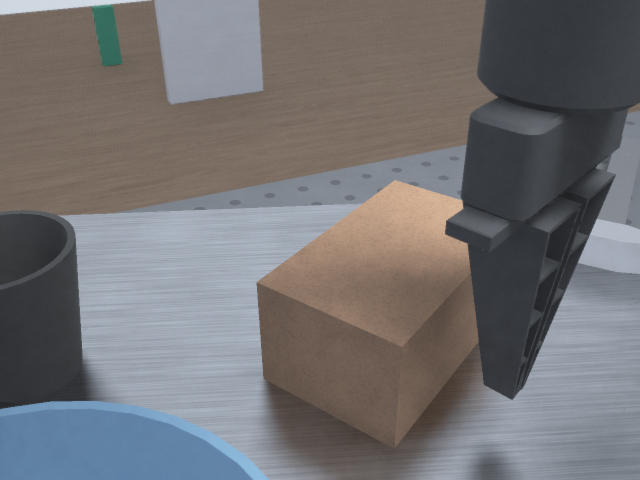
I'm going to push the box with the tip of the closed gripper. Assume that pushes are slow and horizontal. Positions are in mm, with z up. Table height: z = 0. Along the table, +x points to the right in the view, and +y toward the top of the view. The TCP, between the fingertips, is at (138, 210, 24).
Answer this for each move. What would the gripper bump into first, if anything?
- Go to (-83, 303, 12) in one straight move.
The box
